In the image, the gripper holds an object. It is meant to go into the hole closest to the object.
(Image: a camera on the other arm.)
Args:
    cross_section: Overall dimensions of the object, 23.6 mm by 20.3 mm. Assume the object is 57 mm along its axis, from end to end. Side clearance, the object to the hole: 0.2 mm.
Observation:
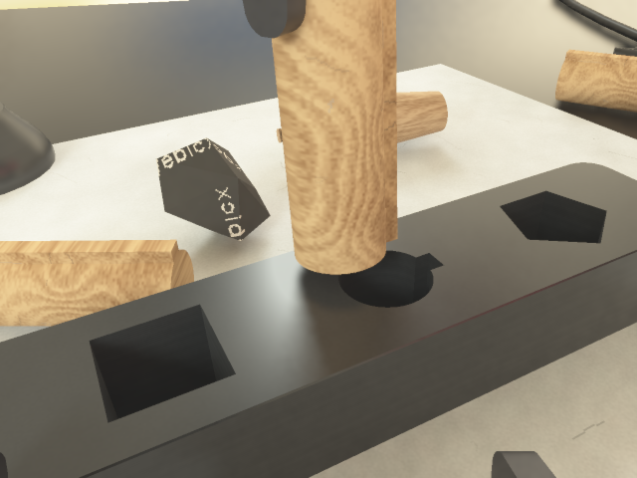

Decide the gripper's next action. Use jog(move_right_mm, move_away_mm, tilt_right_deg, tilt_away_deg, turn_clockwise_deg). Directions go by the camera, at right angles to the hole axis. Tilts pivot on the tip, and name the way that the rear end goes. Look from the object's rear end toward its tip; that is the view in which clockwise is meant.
jog(10.0, -4.4, 2, -5, 0)
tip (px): x=340, y=250
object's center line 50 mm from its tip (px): x=325, y=7
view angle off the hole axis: 53.0°
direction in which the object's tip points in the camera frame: [0.07, 0.87, 0.48]
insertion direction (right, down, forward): [0.04, 0.83, 0.56]
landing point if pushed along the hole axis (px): x=340, y=264
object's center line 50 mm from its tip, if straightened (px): x=333, y=10
